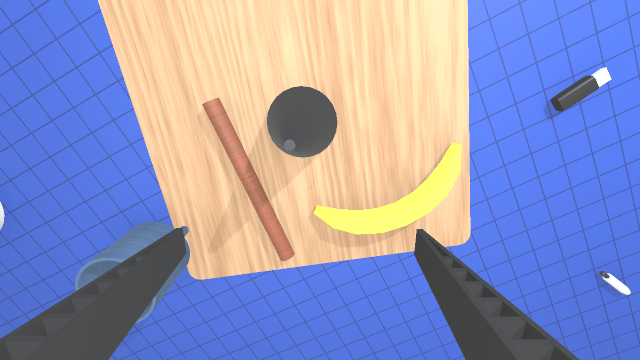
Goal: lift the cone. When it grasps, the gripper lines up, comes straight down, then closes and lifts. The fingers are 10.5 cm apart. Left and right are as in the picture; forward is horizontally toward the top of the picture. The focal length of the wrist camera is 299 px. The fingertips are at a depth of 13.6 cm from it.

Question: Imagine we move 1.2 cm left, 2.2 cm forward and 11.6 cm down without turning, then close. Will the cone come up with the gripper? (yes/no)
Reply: yes

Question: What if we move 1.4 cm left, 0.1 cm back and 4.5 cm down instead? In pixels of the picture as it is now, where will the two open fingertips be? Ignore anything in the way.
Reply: [195, 205] and [370, 206]

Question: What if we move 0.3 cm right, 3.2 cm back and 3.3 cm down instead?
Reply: [221, 262] and [399, 263]

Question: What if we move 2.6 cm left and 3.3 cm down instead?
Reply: [164, 211] and [351, 212]

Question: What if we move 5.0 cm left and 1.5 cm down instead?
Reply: [98, 225] and [306, 226]
